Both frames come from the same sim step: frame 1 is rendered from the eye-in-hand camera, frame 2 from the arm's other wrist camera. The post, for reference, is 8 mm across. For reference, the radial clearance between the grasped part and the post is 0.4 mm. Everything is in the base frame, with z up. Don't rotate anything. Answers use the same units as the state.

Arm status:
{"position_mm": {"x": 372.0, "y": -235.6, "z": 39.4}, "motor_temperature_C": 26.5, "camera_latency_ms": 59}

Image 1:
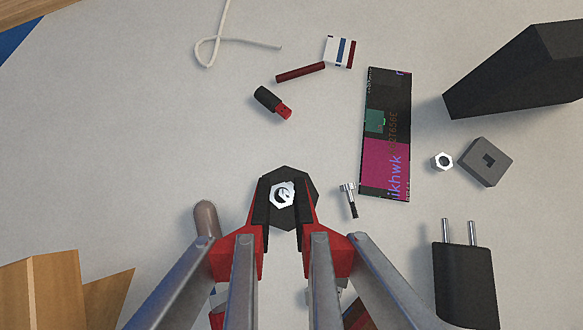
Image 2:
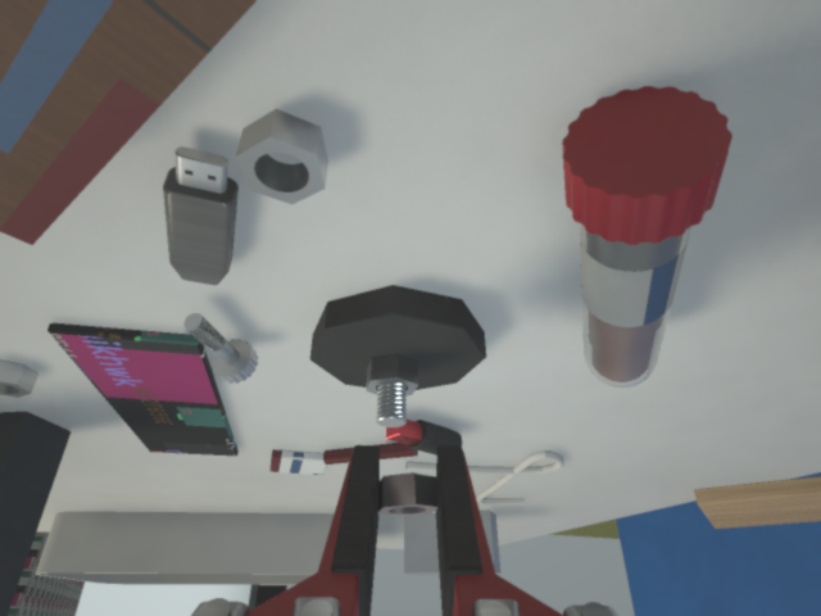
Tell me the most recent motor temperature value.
26.5 C
